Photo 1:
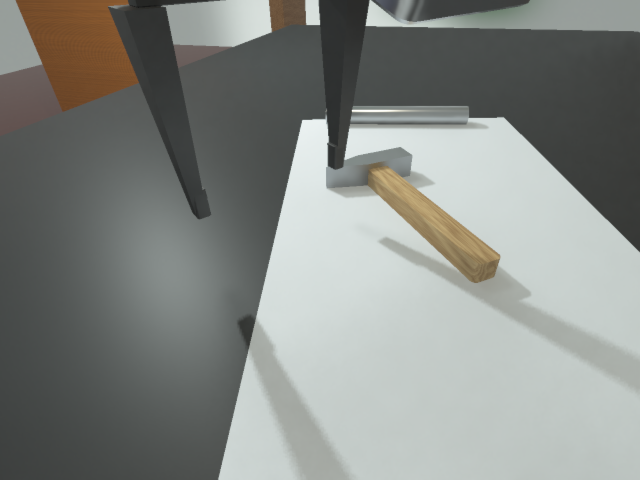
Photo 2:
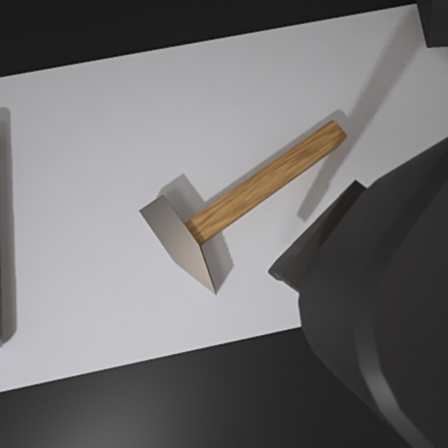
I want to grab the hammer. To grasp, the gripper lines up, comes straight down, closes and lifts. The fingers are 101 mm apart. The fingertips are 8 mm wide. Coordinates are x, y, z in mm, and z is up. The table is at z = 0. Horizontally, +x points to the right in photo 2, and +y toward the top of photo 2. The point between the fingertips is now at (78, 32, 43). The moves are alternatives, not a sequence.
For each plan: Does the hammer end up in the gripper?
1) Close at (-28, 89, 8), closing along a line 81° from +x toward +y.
Yes.
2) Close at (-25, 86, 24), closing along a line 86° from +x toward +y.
No.
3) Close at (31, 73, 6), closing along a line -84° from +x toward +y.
No.
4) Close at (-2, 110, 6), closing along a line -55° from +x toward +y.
Yes.
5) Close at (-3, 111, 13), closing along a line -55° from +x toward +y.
Yes.
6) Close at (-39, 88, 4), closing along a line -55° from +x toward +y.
No.
